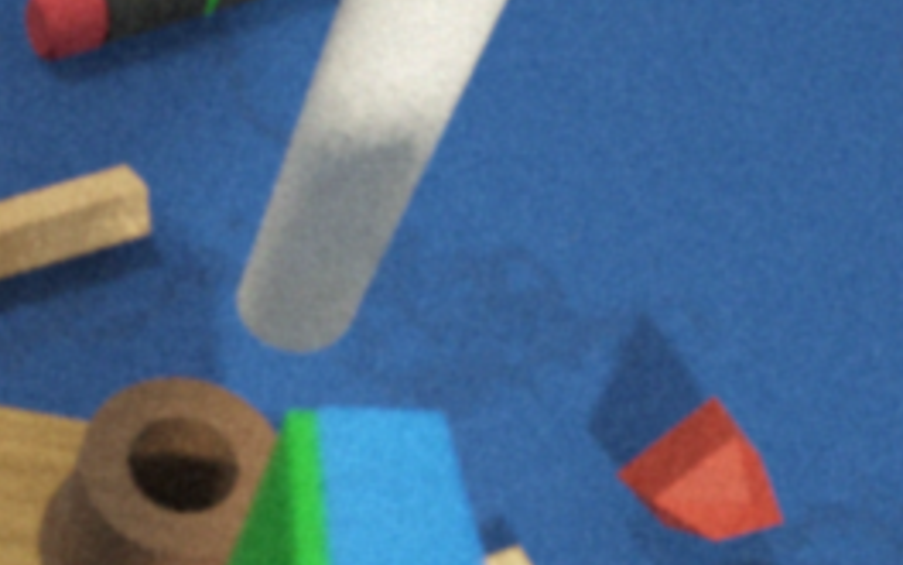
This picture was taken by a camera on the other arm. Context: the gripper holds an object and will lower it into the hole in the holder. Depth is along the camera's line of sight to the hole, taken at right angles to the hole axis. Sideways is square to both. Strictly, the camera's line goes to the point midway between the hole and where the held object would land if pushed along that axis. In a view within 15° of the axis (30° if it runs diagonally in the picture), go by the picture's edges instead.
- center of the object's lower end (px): (294, 304)
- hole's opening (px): (183, 464)
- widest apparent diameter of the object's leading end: 115 px
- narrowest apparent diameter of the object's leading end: 93 px
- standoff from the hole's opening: 30.0 mm
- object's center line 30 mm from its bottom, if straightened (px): (405, 72)
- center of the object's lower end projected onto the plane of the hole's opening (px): (219, 463)
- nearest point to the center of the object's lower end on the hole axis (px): (252, 305)

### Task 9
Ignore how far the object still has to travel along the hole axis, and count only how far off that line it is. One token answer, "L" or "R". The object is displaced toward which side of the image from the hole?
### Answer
R

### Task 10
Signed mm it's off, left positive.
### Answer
-3.8 mm

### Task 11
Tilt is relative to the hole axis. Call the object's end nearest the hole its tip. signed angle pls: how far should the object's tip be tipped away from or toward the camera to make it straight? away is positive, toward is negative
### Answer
-2°

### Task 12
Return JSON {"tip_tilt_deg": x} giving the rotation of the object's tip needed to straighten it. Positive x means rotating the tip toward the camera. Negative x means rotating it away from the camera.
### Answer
{"tip_tilt_deg": 2}

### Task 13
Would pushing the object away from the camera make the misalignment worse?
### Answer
Yes

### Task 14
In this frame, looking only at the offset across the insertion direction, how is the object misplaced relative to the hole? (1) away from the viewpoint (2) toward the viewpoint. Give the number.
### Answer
1

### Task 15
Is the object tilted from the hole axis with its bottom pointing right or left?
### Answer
right

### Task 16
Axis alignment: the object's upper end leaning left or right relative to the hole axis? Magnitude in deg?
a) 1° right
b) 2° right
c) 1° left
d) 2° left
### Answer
d
